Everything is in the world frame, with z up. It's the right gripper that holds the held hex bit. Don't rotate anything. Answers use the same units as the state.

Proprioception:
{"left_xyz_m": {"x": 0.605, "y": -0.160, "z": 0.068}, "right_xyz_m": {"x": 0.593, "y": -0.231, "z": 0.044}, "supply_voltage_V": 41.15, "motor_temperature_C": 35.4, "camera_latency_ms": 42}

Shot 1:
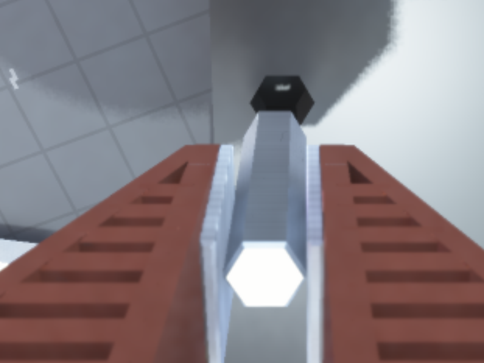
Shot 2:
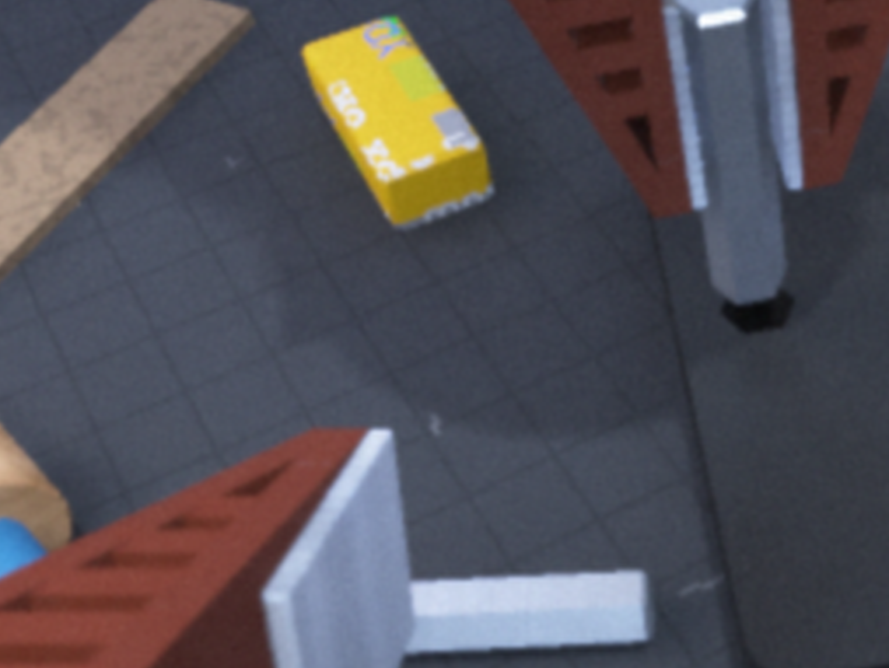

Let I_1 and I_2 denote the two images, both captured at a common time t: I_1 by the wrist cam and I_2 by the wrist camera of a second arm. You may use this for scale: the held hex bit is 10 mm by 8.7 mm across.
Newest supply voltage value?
41.15 V
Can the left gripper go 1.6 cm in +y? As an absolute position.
{"x": 0.605, "y": -0.144, "z": 0.068}
